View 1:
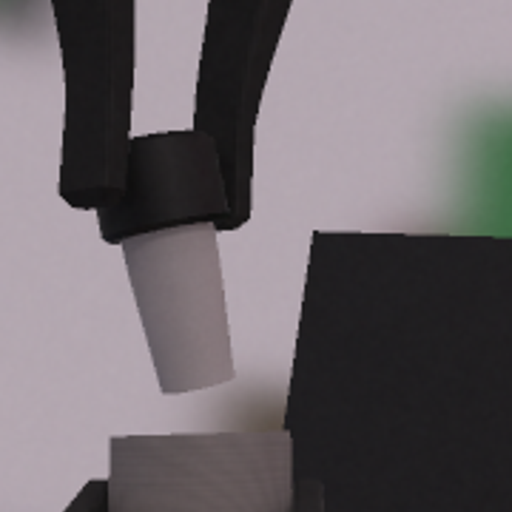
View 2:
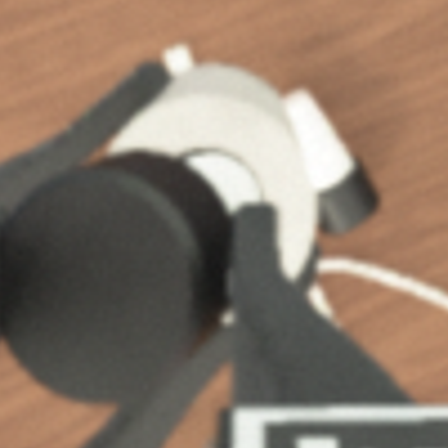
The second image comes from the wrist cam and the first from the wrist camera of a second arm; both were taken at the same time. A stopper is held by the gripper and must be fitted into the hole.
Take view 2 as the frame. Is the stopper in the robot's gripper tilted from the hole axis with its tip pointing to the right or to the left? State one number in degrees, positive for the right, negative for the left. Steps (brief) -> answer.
Tip at (213, 205)
30 mm back along its center line: (129, 262)
If it were straight, that would be at (207, 266)
The difference has a component of 78.4 px to the left
At about 10.09 px/mm, that's 78.4 / 10.09 = 7.8 mm
Its tail end leans asin(7.8 / 30) = 15° that way, so its tip points to the right
Final answer: 15
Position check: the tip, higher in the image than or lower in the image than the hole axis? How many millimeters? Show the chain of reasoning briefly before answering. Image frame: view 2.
Tip at (213, 205), hole at (204, 209)
Gap along the axis ≈ 7.7 mm
Pushed straight in, it lands at (214, 193)
Its miss has a component of 16.3 px toward the top of the picture
Scale that way ≈ 8.1 px/mm
Offset = 16.3 / 8.1 = 2.0 mm
Final answer: Higher, 2.0 mm
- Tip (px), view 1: (198, 385)
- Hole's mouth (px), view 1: (201, 433)
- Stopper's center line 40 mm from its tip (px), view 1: (150, 146)
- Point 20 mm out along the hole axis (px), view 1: (200, 308)
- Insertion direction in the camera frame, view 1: [0.03, 0.97, -0.24]
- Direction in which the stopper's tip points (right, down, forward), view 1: [0.21, 0.98, -0.04]
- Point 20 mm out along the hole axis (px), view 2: (199, 246)
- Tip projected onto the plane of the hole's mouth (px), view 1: (198, 433)
